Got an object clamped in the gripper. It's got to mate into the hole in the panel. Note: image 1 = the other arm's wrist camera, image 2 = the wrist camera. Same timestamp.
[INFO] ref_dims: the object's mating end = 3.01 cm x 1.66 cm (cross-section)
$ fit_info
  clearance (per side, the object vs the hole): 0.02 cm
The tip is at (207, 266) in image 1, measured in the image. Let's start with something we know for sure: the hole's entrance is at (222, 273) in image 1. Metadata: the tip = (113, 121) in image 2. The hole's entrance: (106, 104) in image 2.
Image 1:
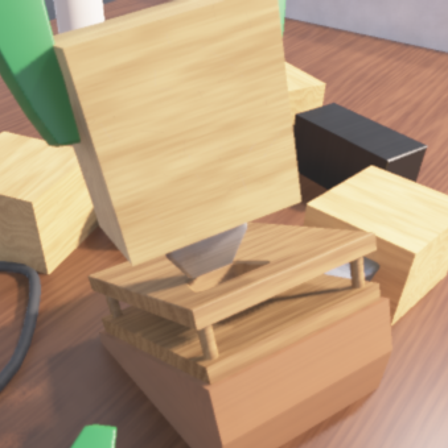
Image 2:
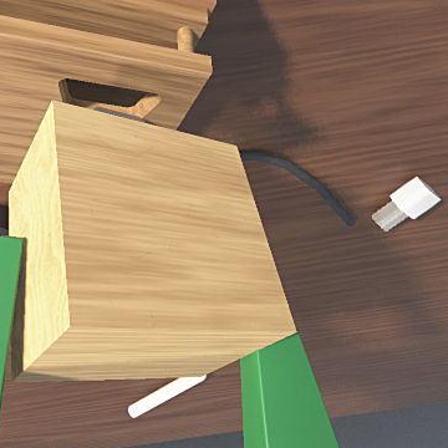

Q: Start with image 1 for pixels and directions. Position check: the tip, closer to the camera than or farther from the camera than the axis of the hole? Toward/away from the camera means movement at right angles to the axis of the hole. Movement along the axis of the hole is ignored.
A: farther

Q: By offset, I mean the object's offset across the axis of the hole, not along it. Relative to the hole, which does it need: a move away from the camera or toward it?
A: toward

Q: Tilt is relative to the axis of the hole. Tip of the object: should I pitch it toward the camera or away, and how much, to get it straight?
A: Toward, 11°

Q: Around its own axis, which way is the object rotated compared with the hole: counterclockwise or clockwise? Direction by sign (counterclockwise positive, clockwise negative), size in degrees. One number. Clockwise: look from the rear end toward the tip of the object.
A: -13
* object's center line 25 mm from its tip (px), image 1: (191, 199)
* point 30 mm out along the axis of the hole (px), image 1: (204, 187)
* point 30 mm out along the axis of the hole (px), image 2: (103, 187)
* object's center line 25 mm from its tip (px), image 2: (123, 183)
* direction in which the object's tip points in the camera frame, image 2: [-0.13, -0.84, 0.52]
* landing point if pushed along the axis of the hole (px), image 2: (113, 113)
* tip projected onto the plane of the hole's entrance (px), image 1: (208, 274)
